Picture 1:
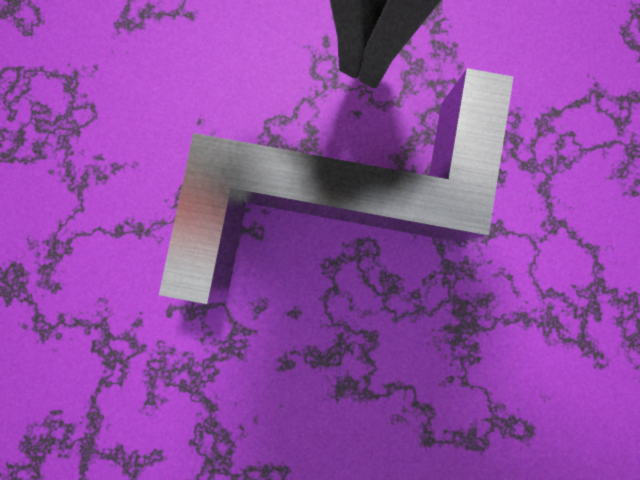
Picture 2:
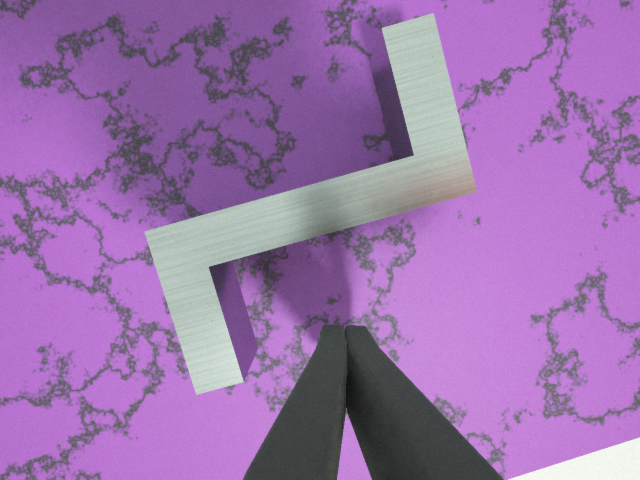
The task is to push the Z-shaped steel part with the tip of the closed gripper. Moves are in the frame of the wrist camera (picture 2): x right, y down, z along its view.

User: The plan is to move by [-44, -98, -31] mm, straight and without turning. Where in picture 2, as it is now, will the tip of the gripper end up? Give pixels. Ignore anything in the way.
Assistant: [202, 58]

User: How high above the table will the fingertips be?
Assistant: 46 mm

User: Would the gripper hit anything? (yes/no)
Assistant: yes
